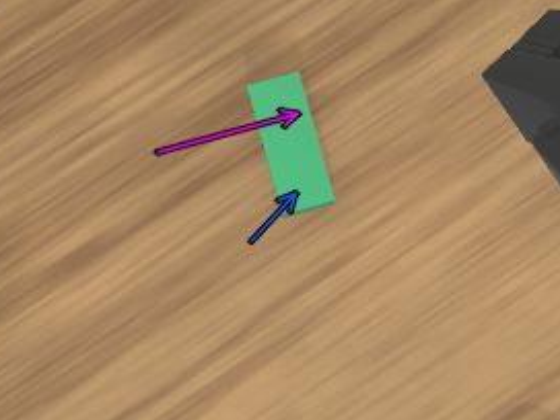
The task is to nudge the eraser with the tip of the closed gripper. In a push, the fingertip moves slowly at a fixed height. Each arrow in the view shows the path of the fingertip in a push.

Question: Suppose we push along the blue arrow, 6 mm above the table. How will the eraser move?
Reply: It slides, and turns counterclockwise by about 30° (seen from above).
